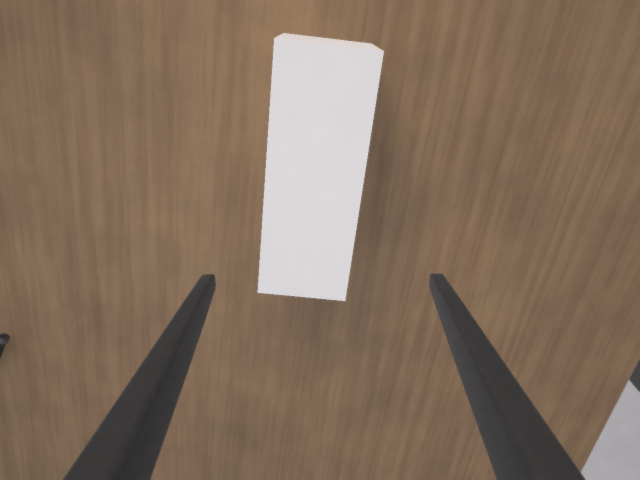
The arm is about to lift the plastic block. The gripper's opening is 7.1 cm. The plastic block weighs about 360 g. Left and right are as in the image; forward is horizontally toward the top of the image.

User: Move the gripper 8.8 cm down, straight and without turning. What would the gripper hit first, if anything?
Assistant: Nothing

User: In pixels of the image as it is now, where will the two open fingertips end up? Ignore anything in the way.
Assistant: (250, 192) and (393, 191)

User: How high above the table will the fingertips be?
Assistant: 6.6 cm

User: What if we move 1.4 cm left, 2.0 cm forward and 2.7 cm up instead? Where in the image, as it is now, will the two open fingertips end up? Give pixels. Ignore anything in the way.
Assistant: (137, 265) and (405, 264)

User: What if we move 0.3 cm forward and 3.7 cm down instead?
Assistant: (232, 228) and (411, 228)

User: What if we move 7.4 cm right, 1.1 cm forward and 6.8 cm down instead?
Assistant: (407, 183) and (566, 182)

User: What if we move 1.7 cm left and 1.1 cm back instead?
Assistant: (168, 309) and (376, 308)
